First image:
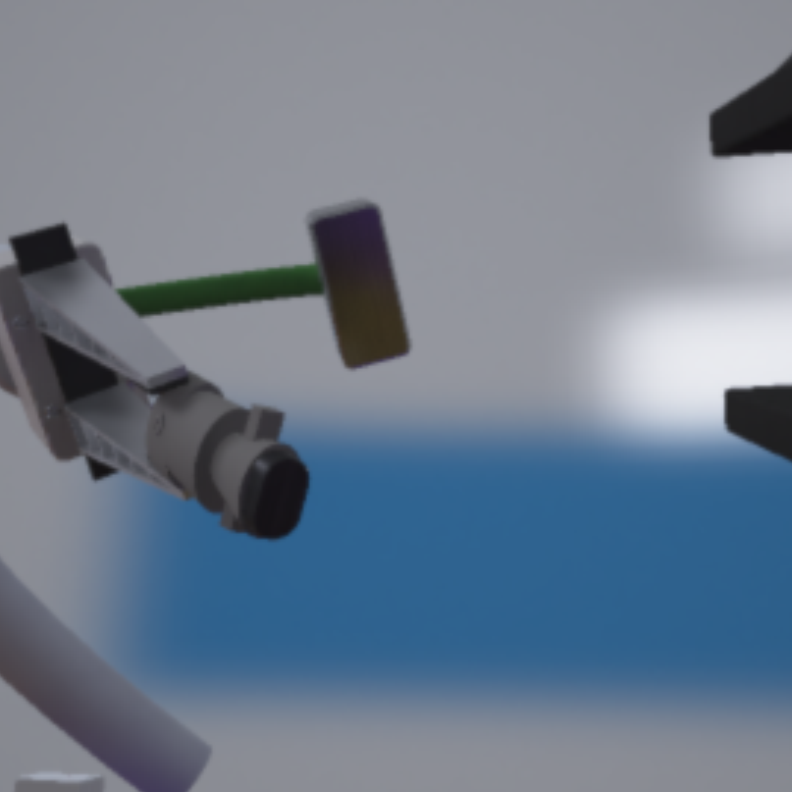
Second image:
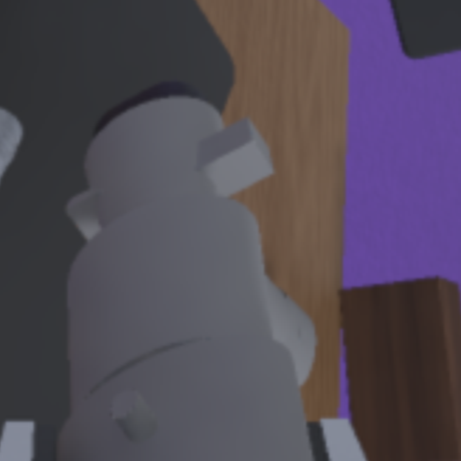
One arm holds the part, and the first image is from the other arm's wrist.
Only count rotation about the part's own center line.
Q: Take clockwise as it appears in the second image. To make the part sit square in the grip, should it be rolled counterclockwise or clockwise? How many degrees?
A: clockwise, 32°

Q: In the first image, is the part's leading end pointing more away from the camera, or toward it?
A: toward
